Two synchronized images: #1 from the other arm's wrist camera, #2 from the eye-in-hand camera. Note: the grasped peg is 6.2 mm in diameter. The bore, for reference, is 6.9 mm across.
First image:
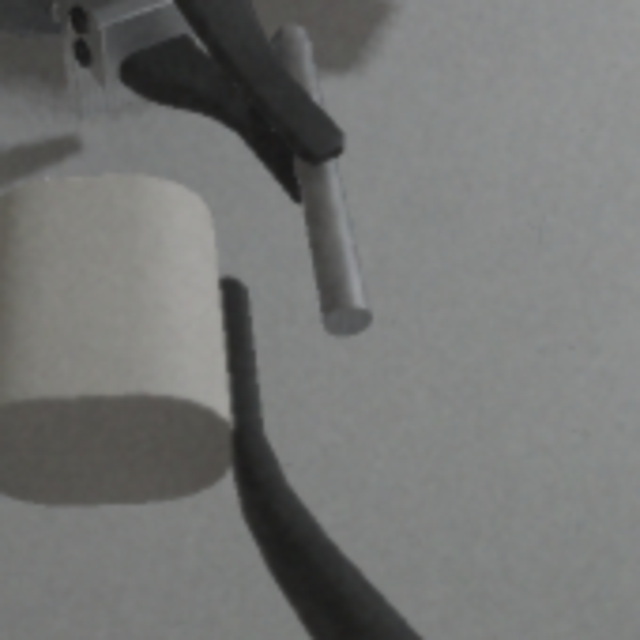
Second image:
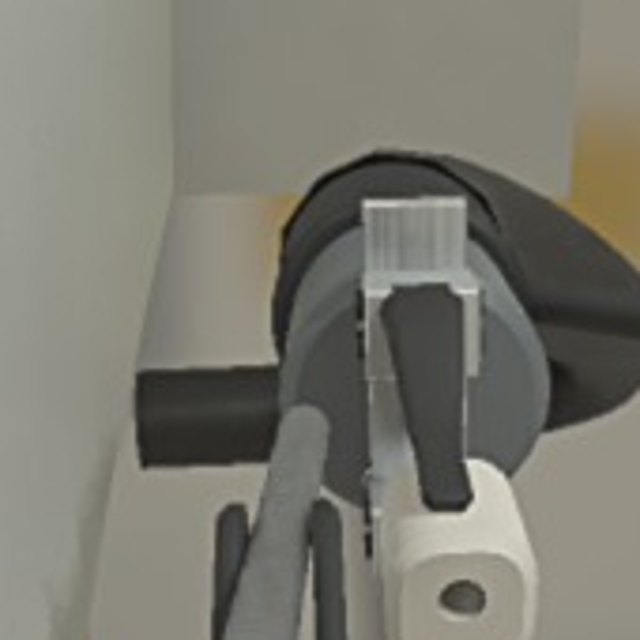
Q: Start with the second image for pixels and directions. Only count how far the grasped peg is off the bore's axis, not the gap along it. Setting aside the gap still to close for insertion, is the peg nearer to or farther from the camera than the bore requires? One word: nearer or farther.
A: nearer
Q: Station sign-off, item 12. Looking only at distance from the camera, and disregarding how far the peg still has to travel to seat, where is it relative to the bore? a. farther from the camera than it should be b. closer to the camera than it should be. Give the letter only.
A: b
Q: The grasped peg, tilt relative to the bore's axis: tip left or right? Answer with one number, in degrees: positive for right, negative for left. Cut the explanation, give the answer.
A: 2
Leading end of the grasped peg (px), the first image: [347, 322]
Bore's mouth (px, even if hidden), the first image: [118, 232]
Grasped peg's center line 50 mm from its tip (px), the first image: [296, 70]
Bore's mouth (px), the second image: [462, 600]
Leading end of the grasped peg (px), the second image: [304, 428]
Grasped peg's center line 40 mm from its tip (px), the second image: [269, 596]
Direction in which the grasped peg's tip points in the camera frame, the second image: [0.01, -0.40, 0.91]
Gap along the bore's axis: 1 mm
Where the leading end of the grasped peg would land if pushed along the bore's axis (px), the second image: [304, 425]
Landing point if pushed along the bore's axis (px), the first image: [348, 327]
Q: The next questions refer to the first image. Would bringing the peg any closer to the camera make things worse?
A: No
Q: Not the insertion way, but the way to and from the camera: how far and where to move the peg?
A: 23 mm closer to the camera
